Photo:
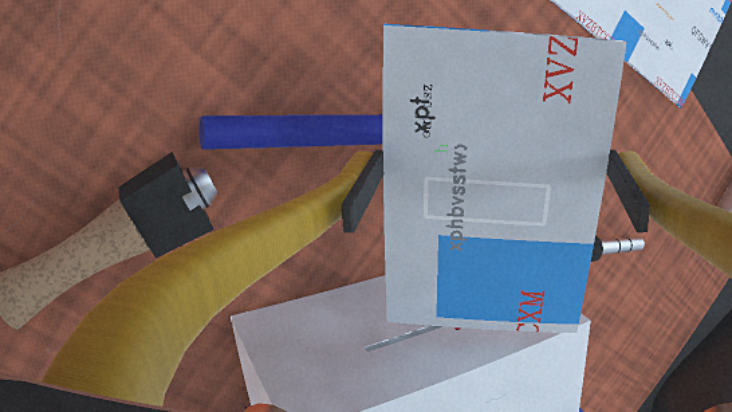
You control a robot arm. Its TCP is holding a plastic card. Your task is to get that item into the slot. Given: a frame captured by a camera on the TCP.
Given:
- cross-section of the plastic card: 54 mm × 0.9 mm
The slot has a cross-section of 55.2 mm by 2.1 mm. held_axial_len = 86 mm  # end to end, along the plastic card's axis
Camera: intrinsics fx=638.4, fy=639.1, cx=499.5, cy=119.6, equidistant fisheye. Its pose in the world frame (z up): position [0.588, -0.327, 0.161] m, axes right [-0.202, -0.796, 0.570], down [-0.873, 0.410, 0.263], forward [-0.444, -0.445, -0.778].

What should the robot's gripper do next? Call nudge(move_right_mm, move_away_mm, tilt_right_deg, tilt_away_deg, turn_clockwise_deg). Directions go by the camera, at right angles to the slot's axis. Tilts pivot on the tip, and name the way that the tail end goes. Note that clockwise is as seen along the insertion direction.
nudge(-9.2, 8.2, -2, 7, -34)

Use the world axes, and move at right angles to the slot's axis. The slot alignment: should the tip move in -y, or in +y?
+y

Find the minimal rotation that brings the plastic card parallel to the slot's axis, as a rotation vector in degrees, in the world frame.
[2, 7, -2]

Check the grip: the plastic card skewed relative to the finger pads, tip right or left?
left

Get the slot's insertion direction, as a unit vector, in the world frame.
[-0.96, 0.28, 0.00]

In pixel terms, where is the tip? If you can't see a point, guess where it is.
[482, 328]

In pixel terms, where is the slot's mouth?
[450, 321]

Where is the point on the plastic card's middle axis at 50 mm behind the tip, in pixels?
[494, 175]

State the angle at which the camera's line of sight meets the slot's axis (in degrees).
54°

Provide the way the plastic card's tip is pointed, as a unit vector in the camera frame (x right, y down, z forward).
[-0.07, 0.91, 0.41]

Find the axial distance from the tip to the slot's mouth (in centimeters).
0.34 cm

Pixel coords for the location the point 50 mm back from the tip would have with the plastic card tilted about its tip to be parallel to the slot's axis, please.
[485, 165]

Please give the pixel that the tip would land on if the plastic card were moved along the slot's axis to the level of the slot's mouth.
[482, 337]
